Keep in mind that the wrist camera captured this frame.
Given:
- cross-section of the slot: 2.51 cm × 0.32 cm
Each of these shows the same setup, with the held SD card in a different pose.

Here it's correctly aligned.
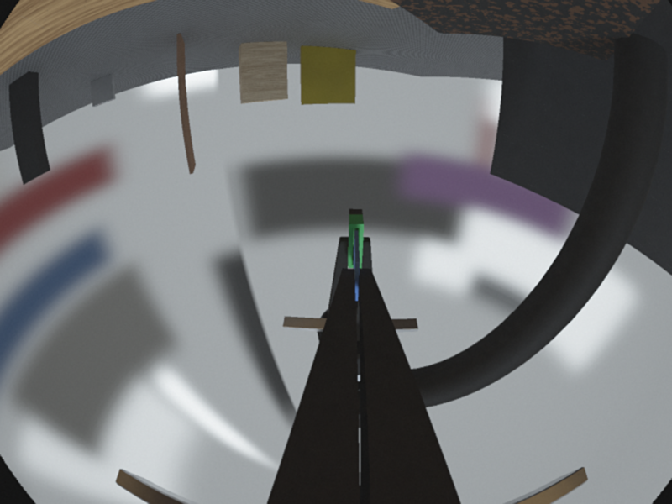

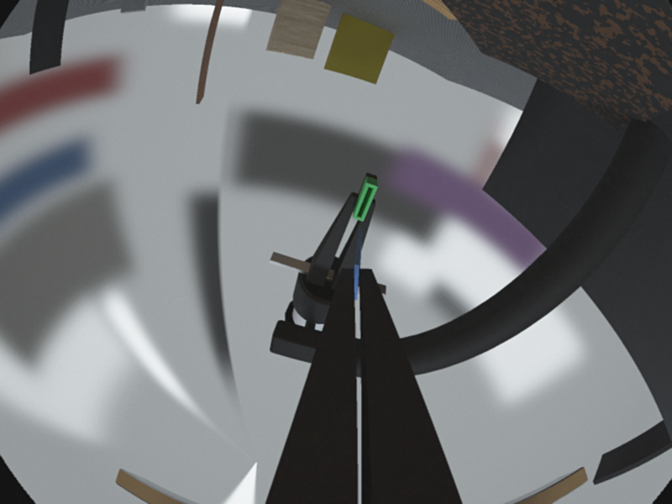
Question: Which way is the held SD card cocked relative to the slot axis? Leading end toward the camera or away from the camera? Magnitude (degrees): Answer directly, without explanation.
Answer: away, 1 degree

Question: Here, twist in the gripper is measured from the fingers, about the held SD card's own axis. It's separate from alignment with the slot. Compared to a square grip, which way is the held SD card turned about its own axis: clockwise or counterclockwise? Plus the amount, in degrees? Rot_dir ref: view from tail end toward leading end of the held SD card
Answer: 0 degrees

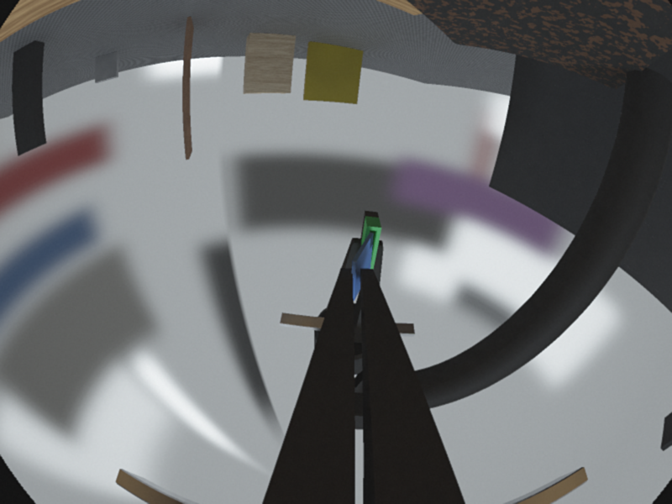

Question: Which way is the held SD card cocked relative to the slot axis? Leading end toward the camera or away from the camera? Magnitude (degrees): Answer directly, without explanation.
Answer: away, 5 degrees

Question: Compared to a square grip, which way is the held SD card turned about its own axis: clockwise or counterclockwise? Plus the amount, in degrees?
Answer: 0 degrees

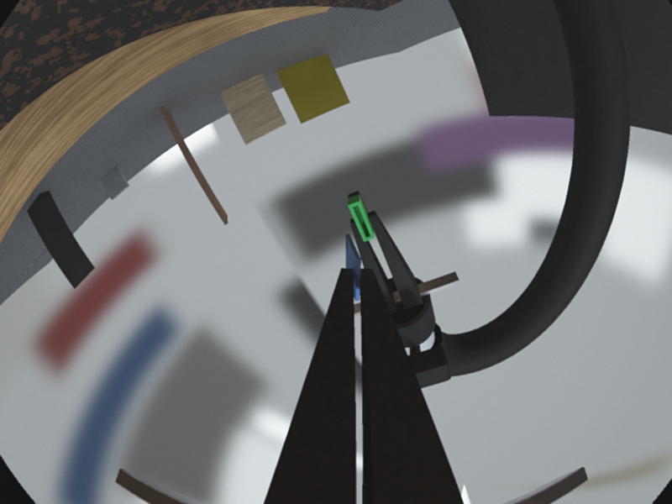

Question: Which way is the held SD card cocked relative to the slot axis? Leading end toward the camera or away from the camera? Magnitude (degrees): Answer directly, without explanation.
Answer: away, 5 degrees

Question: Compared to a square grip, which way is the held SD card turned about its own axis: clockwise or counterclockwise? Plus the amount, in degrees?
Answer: counterclockwise, 1 degree

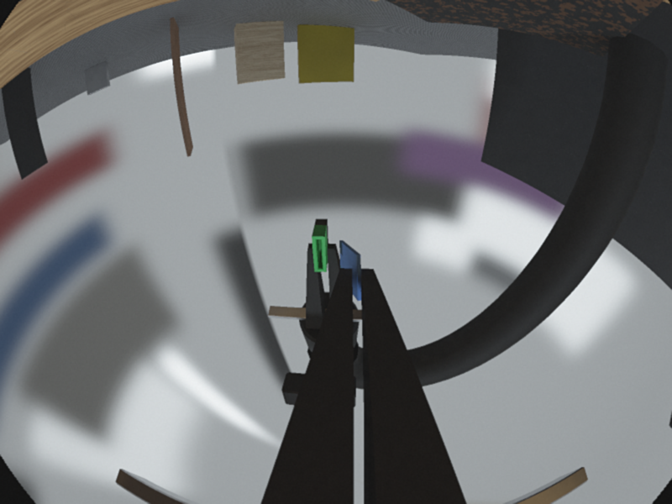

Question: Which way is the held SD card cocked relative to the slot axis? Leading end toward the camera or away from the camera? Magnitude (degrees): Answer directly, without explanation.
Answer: away, 24 degrees

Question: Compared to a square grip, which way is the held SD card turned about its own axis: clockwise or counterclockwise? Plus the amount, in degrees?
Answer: counterclockwise, 3 degrees

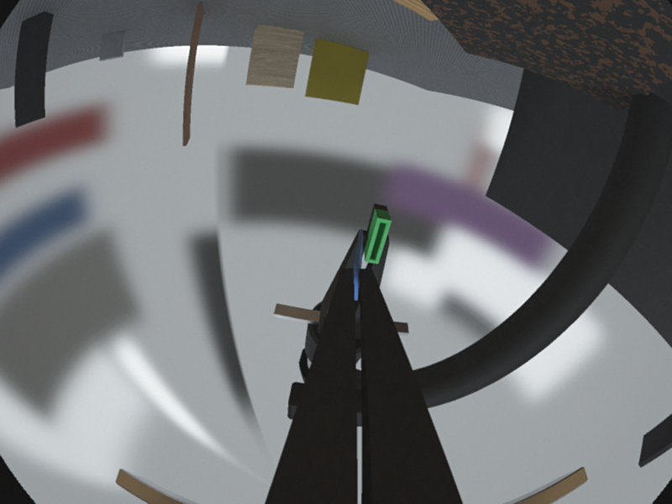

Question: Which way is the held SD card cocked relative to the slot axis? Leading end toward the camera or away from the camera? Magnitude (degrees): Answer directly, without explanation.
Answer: toward, 2 degrees

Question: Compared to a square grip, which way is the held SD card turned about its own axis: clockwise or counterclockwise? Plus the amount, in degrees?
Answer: counterclockwise, 1 degree

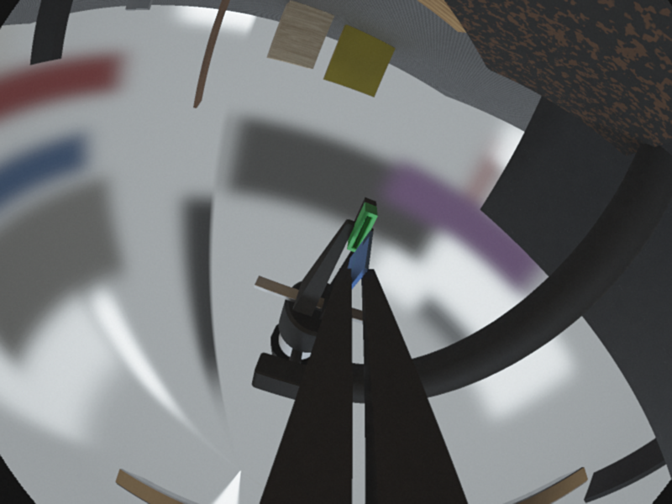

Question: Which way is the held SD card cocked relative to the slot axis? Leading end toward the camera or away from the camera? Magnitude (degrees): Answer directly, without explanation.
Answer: toward, 3 degrees

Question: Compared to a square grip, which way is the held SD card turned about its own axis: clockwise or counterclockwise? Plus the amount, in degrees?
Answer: clockwise, 27 degrees

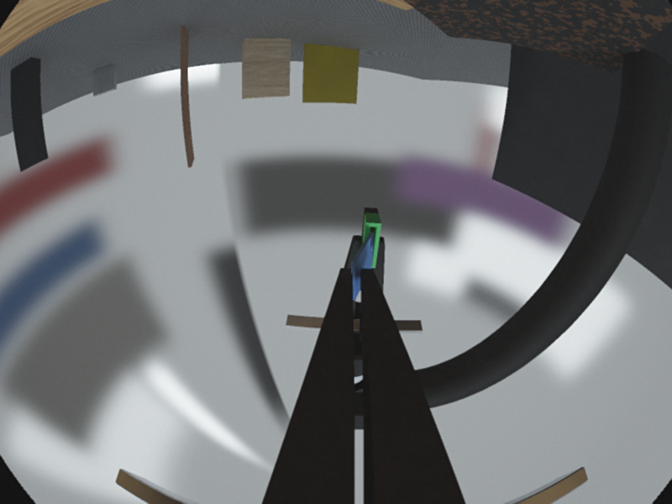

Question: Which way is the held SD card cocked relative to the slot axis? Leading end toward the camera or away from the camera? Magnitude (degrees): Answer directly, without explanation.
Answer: away, 4 degrees

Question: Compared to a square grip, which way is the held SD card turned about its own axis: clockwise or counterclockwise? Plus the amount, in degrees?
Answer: counterclockwise, 1 degree
